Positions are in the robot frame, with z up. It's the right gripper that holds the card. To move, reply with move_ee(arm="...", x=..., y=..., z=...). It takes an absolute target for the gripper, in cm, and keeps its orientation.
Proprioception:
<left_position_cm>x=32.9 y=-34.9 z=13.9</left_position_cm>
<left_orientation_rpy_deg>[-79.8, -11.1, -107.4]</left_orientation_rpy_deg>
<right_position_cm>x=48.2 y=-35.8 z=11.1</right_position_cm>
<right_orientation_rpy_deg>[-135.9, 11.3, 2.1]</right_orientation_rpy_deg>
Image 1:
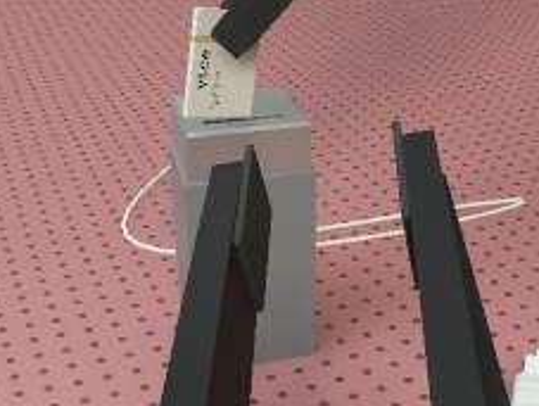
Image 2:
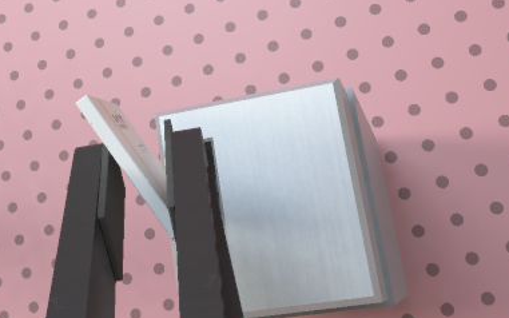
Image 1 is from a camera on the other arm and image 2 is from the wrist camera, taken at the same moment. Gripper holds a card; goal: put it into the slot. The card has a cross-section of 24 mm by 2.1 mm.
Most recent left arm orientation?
[-79.8, -11.1, -107.4]

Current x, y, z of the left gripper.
x=32.9 y=-34.9 z=13.9
